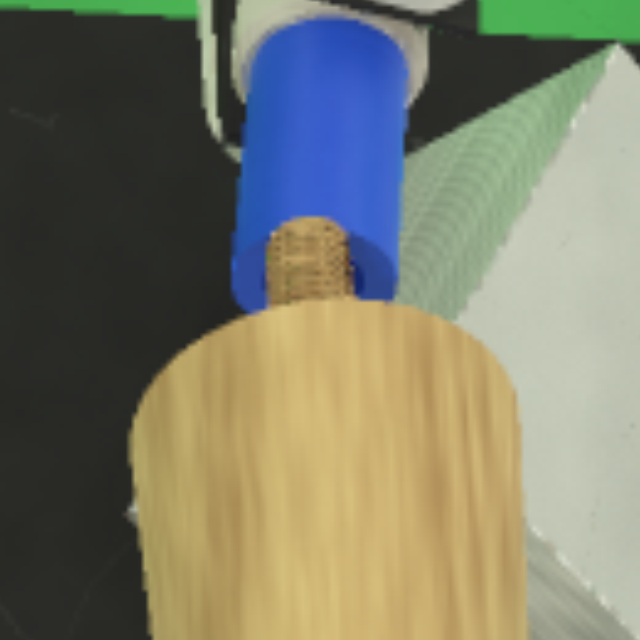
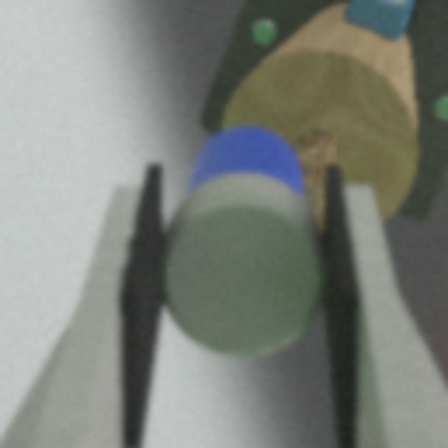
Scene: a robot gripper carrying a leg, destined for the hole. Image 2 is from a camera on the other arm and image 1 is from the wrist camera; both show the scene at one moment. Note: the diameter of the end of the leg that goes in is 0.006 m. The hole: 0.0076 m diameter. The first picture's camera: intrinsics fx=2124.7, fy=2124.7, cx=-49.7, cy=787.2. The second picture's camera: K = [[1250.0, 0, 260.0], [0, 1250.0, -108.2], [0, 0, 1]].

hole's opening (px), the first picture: (313, 282)
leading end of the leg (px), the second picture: (295, 201)
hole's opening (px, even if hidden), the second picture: (246, 180)
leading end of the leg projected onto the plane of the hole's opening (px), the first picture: (308, 225)

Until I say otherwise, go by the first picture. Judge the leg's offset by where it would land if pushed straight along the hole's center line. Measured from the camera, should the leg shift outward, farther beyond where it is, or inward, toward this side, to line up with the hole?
Outward

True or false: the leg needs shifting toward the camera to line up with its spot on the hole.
False

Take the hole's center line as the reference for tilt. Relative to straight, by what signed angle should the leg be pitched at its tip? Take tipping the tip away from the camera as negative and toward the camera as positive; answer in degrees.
+8.6°

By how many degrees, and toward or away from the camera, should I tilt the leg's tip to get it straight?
8.6 degrees, toward the camera.
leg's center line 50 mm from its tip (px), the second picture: (344, 83)
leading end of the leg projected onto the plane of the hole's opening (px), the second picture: (296, 206)
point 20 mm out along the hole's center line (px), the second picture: (247, 131)
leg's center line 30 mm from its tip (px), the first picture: (331, 562)
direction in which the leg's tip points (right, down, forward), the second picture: [-0.18, 0.12, -0.98]
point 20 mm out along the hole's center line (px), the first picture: (298, 505)
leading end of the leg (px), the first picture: (307, 245)
